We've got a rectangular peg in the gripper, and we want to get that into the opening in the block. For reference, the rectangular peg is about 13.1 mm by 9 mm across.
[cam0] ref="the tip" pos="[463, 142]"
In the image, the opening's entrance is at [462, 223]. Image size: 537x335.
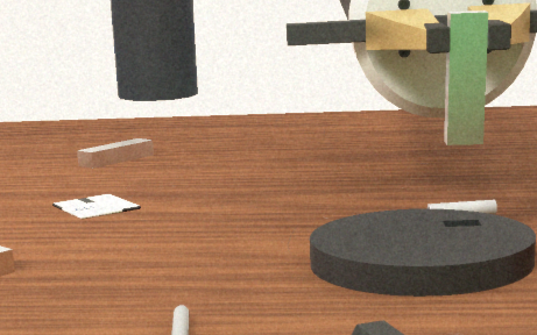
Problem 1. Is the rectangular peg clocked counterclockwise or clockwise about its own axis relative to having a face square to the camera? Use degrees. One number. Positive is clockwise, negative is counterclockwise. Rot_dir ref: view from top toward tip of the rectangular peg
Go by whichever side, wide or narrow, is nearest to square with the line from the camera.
-8
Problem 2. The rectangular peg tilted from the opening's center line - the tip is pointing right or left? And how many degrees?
1 degree left
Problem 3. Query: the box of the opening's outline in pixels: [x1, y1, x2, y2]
[442, 219, 481, 226]
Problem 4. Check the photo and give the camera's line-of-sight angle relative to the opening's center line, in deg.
76
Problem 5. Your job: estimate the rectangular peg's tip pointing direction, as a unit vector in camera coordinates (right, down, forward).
[0.03, 0.93, 0.35]
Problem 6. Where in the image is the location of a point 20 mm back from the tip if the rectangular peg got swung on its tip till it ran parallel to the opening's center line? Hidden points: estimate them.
[464, 86]
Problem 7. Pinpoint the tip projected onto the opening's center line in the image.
[463, 142]
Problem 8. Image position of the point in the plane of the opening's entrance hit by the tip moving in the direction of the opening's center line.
[461, 223]
